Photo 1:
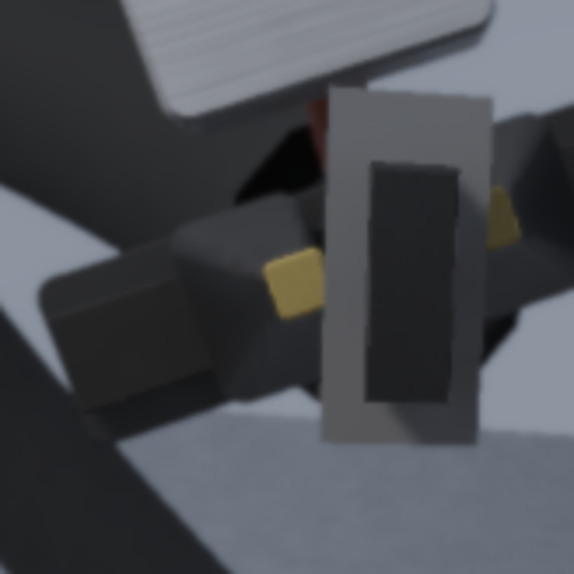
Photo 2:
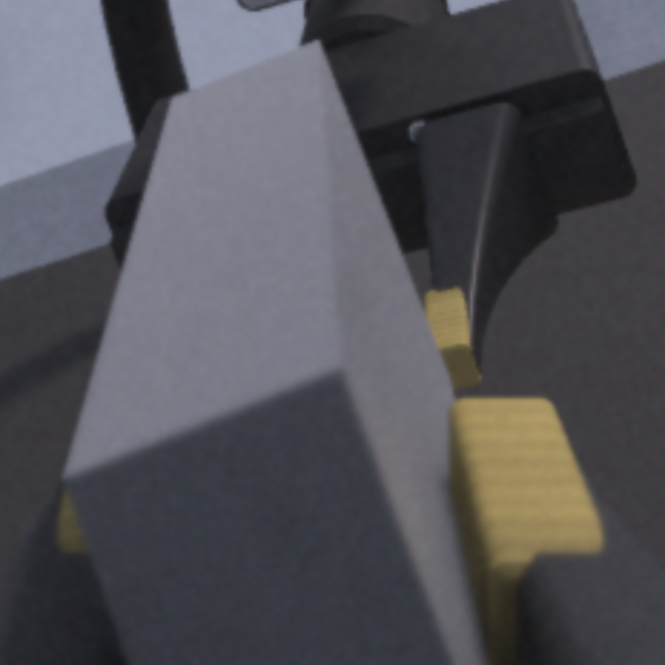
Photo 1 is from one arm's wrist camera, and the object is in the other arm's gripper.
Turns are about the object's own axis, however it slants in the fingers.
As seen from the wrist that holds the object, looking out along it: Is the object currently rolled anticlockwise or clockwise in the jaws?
Anticlockwise
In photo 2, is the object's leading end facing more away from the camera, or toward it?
Away
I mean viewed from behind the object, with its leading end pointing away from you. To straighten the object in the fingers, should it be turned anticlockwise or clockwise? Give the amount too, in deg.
Clockwise, 21°
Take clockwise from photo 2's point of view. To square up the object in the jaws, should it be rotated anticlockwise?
No
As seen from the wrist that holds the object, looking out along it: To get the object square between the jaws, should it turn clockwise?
Yes
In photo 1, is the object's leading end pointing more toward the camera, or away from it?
Toward
